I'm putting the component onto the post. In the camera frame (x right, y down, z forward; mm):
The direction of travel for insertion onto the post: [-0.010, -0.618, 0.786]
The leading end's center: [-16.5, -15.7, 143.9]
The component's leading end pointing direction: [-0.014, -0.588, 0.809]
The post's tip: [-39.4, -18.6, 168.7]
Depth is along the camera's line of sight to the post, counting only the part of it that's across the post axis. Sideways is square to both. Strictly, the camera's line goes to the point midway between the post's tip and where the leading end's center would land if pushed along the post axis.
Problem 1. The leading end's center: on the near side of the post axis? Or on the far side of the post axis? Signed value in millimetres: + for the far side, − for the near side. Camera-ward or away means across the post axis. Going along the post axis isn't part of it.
-19.3
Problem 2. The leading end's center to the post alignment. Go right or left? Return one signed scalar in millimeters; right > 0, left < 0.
-17.7
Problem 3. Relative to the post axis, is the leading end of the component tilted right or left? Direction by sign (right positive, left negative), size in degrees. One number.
0
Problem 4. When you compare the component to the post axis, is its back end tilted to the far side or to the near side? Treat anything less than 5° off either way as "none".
none
